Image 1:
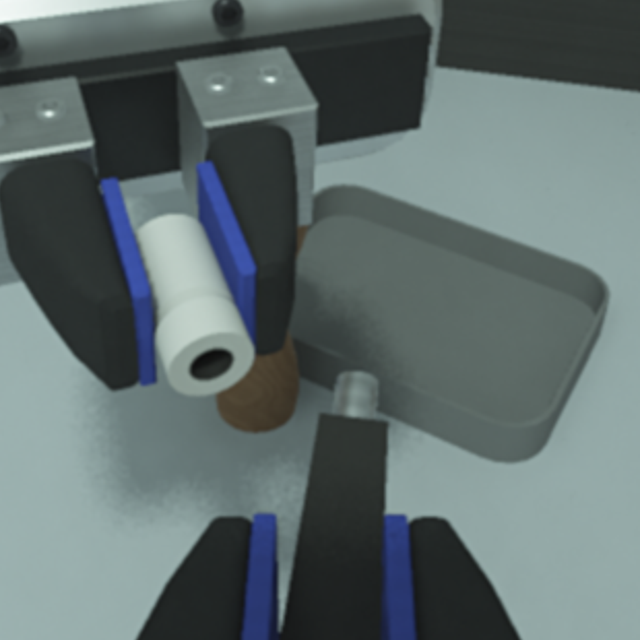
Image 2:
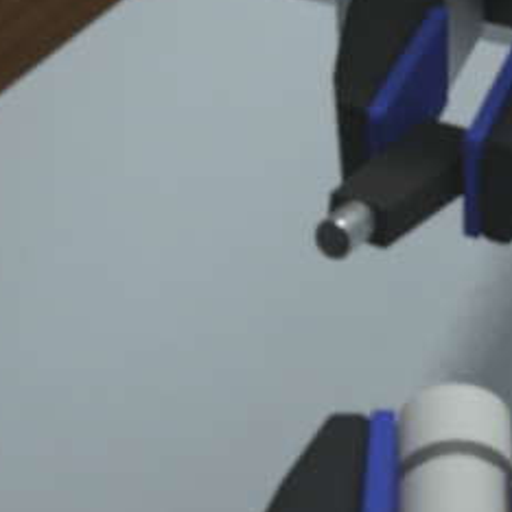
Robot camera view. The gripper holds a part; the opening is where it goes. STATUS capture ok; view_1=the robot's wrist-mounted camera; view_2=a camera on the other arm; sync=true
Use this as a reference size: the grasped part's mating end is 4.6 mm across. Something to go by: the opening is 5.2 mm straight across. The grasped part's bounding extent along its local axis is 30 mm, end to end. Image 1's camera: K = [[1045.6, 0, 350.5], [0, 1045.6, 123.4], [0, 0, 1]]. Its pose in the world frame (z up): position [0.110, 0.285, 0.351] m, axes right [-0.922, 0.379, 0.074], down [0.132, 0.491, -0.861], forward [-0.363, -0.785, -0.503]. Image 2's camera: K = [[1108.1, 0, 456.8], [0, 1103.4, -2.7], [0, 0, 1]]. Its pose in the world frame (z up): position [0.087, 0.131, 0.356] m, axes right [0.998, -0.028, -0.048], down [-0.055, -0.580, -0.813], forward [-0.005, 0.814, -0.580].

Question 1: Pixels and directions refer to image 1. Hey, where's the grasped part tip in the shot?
(357, 379)
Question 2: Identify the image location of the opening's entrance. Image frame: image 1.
(211, 364)
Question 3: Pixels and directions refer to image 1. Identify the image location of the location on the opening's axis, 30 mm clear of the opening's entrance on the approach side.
(293, 586)
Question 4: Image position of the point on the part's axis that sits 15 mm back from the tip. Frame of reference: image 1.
(342, 520)
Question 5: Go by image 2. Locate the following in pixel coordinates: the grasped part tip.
(332, 240)
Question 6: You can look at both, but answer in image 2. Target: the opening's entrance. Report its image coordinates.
(453, 422)
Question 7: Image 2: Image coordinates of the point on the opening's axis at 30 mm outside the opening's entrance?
(448, 213)
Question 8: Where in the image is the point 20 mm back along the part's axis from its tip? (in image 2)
(419, 174)
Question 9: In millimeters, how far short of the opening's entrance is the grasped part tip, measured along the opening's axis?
15 mm
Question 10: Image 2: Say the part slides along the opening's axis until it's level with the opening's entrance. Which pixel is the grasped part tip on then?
(320, 354)
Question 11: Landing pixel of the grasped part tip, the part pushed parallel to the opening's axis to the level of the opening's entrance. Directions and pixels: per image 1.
(309, 284)
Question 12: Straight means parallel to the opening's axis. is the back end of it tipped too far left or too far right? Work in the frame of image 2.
right
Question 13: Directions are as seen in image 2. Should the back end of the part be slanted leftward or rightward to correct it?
It should be slanted leftward.
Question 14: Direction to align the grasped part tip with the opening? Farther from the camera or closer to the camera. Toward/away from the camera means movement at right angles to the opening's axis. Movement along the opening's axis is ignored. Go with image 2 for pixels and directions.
farther
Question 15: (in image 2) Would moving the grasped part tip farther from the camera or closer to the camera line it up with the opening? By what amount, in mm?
9 mm farther
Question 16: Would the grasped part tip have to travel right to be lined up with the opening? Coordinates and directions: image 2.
yes
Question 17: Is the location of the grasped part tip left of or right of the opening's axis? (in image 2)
left
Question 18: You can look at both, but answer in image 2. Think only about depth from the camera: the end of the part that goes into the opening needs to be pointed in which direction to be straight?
Away from the camera
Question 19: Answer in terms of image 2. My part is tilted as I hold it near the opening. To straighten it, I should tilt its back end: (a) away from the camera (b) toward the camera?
b
